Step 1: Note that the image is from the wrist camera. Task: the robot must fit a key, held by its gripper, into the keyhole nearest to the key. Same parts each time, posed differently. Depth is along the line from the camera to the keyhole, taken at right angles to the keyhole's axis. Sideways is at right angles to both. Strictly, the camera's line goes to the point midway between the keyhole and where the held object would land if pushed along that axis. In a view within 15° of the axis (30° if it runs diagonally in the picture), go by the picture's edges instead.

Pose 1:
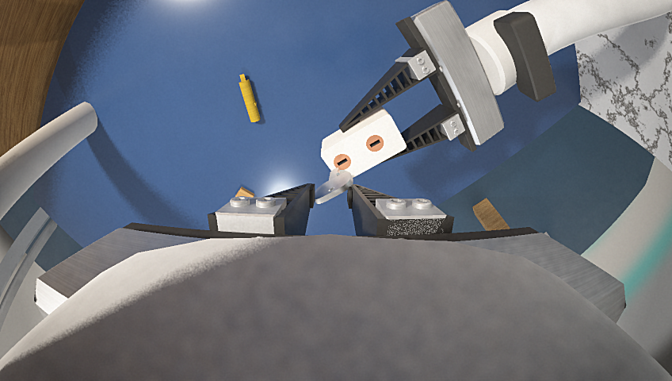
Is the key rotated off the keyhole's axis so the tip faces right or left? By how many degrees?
Right, 2°

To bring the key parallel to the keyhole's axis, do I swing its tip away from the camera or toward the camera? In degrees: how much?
Toward, 11°

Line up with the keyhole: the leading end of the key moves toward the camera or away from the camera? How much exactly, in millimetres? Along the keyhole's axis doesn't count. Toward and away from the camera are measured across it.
Toward, 5 mm

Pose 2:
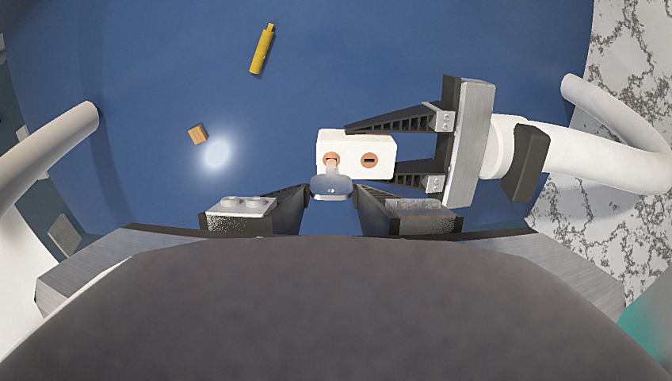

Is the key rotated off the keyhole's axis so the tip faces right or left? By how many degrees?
0°

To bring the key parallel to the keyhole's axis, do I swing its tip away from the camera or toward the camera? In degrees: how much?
0°

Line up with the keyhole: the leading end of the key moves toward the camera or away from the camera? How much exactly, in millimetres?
0 mm

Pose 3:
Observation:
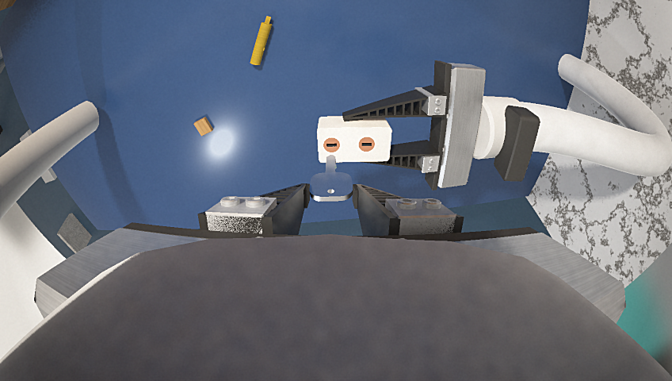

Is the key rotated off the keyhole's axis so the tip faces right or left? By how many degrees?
0°

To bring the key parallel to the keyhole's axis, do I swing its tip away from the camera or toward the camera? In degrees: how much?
0°

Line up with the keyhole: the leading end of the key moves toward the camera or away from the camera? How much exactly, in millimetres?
0 mm

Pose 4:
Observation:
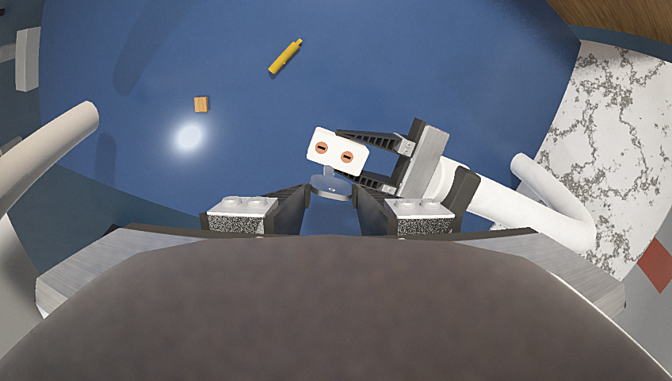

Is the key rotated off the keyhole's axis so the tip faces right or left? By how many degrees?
0°

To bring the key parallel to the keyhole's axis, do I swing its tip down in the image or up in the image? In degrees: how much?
0°

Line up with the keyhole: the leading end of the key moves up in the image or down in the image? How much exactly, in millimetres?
Down, 3 mm

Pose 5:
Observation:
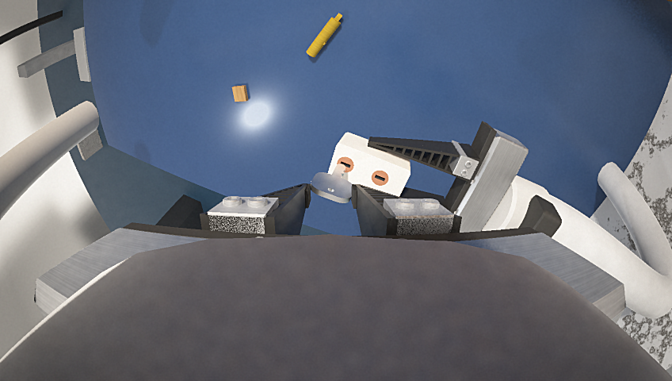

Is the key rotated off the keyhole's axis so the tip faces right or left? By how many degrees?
Left, 2°

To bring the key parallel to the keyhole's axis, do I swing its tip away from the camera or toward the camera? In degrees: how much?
Toward, 7°

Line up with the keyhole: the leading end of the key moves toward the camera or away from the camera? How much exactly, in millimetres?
0 mm

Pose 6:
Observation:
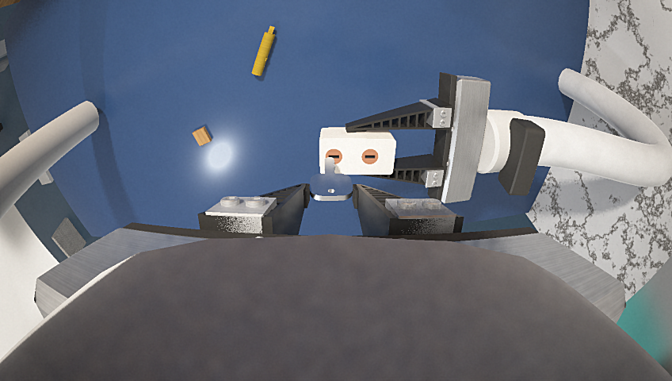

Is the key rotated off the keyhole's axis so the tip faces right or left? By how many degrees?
Left, 2°

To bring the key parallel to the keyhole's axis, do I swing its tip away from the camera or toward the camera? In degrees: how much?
Away, 2°

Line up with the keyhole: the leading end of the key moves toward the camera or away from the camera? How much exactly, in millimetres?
Away, 3 mm

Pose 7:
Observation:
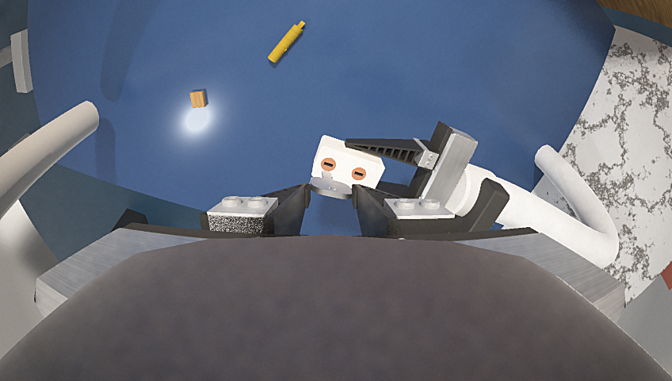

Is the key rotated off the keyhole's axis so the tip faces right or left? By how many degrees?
Left, 5°

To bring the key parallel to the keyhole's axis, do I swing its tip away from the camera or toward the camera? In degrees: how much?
Toward, 14°

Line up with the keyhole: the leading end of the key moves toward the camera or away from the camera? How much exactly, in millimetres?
Away, 6 mm

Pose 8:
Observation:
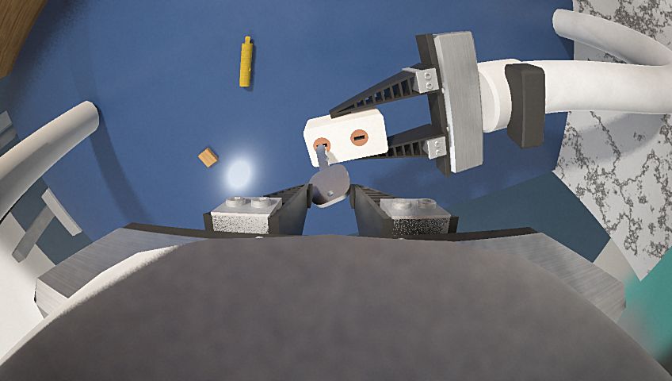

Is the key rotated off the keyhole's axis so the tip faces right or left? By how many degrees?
Left, 13°

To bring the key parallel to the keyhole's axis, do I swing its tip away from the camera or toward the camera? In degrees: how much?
Away, 16°

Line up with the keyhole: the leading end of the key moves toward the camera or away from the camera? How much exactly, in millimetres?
Away, 3 mm
